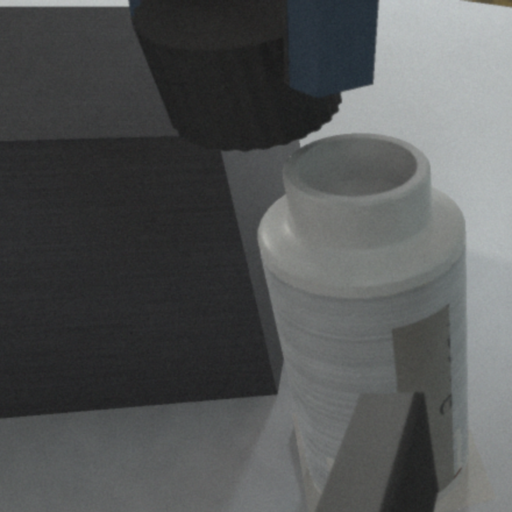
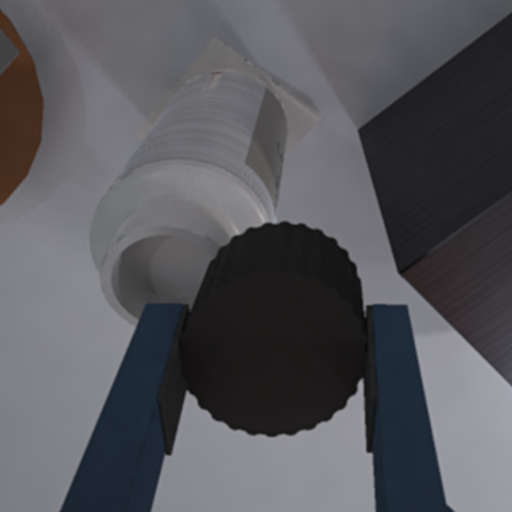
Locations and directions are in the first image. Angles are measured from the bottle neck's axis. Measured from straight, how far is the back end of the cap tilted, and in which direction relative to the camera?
4.9°, toward the camera
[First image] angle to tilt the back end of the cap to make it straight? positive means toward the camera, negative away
-4.9°
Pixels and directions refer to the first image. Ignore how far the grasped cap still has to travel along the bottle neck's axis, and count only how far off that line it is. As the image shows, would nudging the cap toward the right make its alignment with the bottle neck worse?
No
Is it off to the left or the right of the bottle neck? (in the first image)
left
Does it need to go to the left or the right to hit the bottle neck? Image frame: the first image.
right
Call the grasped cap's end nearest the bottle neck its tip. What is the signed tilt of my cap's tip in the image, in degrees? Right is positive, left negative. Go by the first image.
4.6°
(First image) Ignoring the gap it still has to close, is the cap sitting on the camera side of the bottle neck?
No
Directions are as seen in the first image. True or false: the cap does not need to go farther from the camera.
True
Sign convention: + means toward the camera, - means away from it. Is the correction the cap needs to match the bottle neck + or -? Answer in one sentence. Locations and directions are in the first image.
The correction is +.
